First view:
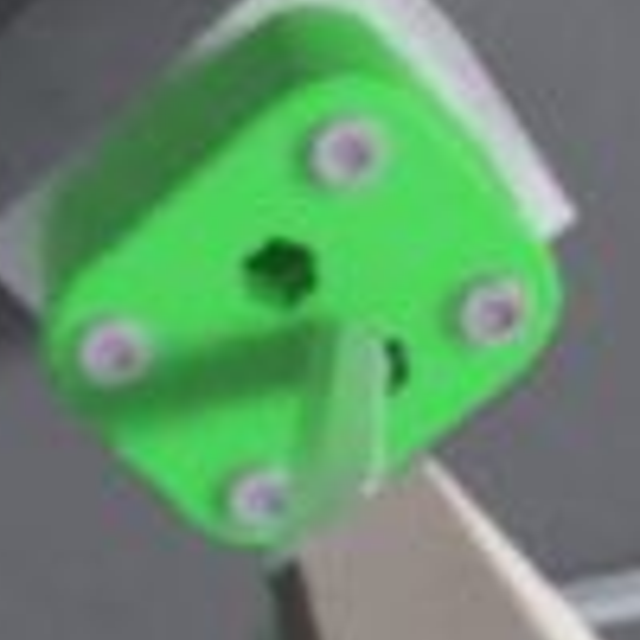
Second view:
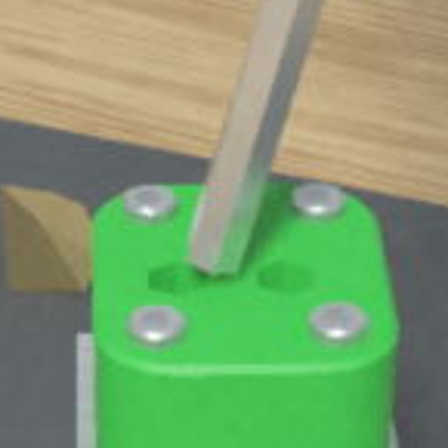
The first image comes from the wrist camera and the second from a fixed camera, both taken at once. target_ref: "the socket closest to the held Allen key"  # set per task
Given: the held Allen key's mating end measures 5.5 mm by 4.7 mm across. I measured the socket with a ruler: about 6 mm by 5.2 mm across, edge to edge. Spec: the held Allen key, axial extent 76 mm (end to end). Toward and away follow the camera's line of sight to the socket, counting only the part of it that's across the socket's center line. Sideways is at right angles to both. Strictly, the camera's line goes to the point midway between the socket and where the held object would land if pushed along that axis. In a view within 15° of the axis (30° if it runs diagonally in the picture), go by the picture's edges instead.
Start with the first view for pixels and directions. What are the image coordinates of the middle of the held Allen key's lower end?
[349, 349]
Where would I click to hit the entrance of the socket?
[371, 368]
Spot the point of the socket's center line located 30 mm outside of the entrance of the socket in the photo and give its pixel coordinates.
[449, 585]
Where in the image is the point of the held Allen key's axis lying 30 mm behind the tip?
[334, 477]
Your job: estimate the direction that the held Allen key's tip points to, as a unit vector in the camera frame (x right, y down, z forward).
[0.17, -0.27, 0.95]
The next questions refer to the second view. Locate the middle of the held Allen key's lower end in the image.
[210, 262]
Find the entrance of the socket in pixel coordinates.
[176, 278]
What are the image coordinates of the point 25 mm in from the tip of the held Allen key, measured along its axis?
[288, 13]
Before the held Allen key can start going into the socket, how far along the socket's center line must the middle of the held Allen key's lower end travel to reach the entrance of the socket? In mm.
1.8 mm
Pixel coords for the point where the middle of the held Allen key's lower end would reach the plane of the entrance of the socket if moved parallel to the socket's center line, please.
[210, 279]
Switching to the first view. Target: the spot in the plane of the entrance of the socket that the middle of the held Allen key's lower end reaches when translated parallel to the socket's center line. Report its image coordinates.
[345, 338]
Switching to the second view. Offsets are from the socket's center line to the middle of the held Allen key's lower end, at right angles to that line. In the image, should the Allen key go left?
Yes
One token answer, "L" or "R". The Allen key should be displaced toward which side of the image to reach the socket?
L
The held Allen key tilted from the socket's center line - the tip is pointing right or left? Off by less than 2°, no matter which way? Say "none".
Left
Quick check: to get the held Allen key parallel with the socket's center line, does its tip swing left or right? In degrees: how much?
Right, 14°
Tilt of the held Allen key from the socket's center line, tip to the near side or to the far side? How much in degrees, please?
Near side, 1°
